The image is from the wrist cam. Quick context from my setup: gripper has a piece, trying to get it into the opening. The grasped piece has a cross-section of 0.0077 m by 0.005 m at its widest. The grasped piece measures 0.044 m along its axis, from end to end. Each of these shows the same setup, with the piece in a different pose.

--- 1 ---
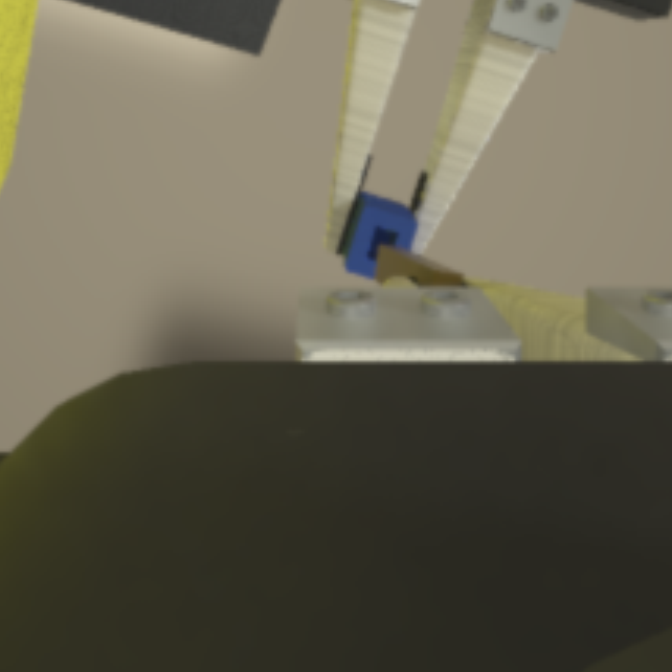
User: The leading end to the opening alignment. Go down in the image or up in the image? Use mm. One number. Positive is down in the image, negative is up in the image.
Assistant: -0.1

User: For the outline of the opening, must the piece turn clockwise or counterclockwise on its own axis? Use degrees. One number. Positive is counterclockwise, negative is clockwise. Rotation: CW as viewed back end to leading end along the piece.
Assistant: -8

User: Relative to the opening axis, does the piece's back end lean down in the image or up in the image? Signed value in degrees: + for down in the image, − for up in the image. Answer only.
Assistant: -6

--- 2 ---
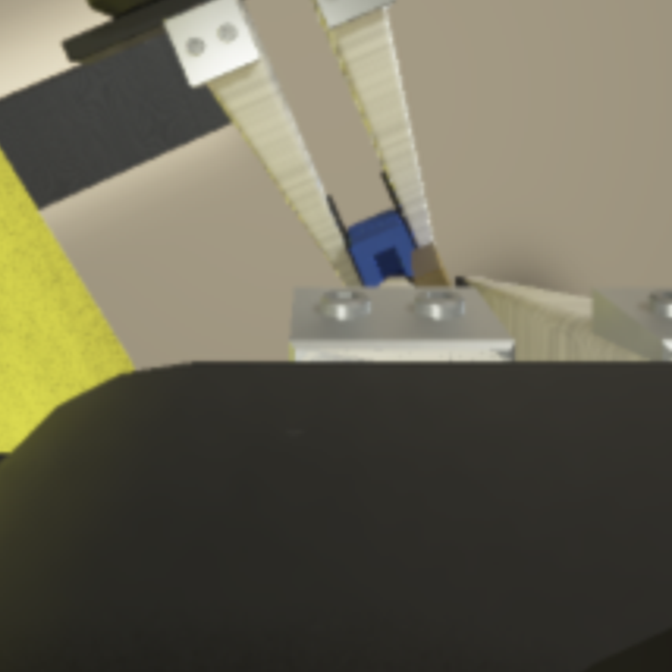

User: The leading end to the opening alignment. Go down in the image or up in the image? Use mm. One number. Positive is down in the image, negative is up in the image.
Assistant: +3.9

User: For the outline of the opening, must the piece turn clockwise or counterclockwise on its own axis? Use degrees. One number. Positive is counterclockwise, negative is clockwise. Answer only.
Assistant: -2

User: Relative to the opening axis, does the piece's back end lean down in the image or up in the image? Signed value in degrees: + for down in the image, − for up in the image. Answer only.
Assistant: -5

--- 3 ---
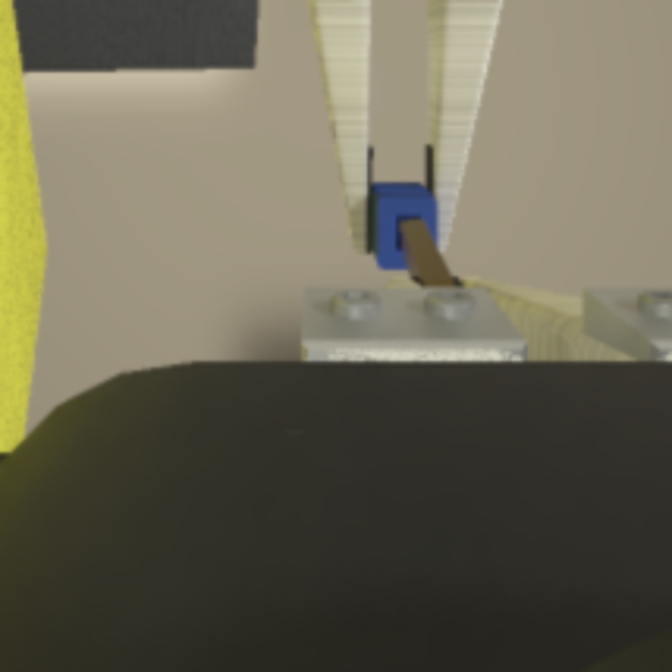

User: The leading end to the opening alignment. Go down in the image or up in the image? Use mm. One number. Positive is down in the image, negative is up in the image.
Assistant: +1.3

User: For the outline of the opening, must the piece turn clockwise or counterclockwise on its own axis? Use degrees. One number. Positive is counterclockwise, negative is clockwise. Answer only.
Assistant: -6

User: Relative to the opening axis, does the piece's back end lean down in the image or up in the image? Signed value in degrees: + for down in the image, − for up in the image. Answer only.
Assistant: +3

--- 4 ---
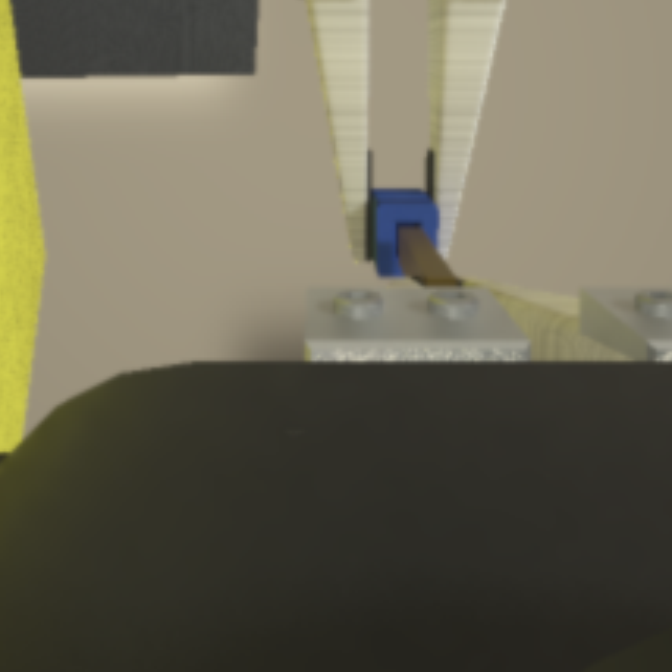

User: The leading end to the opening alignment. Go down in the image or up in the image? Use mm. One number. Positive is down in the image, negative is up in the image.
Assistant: 0.0

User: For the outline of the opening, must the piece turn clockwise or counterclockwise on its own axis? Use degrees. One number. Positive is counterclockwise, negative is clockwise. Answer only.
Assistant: 0

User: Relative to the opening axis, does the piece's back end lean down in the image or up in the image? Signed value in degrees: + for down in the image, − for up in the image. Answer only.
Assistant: 0

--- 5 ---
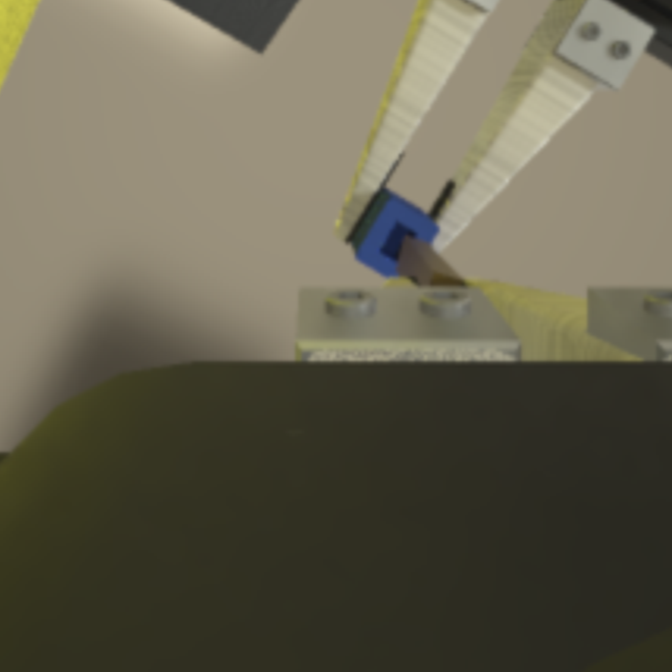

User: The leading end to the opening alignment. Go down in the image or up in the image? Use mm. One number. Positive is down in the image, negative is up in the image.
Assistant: -0.8

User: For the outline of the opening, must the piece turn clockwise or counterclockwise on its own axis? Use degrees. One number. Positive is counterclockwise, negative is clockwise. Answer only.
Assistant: -15

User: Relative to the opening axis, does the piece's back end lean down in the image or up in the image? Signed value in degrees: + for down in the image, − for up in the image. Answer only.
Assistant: -3
